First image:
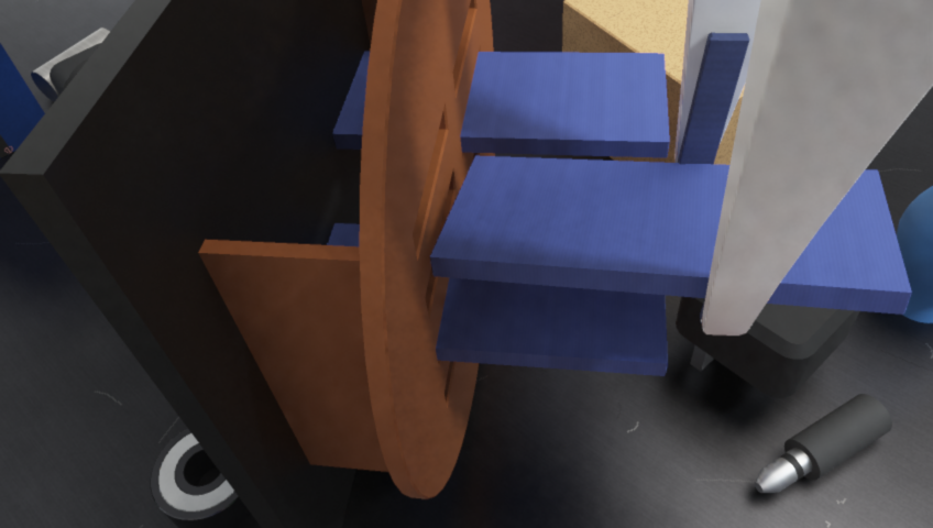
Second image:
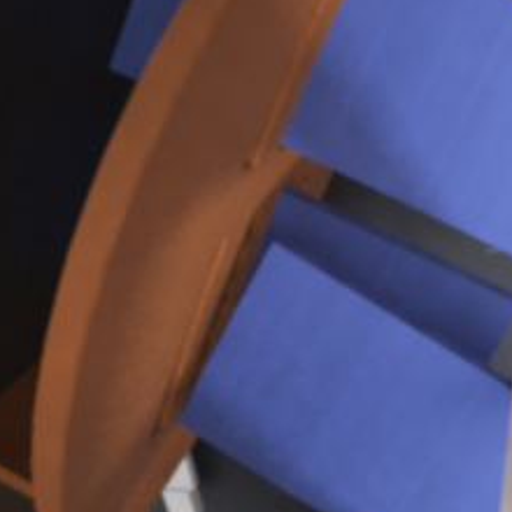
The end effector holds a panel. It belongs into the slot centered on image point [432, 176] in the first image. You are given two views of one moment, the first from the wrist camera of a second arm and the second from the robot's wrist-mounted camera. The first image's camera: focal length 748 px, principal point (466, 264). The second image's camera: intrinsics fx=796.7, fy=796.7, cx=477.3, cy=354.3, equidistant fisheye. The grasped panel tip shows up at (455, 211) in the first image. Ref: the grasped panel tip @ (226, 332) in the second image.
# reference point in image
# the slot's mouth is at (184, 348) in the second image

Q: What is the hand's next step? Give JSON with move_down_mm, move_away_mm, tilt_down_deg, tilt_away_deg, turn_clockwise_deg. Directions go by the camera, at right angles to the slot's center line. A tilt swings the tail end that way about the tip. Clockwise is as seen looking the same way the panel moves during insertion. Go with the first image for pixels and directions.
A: {"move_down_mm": -6.9, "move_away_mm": -7.0, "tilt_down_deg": -1, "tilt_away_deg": 7, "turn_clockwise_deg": -9}
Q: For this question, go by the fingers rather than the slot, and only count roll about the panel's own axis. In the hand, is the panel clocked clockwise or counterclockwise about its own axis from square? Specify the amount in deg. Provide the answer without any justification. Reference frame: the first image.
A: clockwise, 10°
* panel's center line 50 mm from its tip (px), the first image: (707, 225)
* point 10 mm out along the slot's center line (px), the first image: (482, 178)
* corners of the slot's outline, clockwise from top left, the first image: (445, 105), (448, 129), (417, 257), (413, 234)
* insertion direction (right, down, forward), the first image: [-0.99, -0.05, 0.15]
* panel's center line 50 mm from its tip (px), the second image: (483, 489)
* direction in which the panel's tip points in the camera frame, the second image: [-0.84, -0.52, -0.12]
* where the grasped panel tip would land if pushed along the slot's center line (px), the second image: (206, 322)
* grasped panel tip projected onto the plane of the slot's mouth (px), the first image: (438, 210)
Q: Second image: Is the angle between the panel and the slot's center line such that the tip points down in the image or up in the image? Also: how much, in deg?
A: up, 7°
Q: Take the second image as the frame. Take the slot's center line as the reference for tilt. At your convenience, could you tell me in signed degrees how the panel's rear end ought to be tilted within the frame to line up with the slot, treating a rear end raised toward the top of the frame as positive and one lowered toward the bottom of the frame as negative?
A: +7°
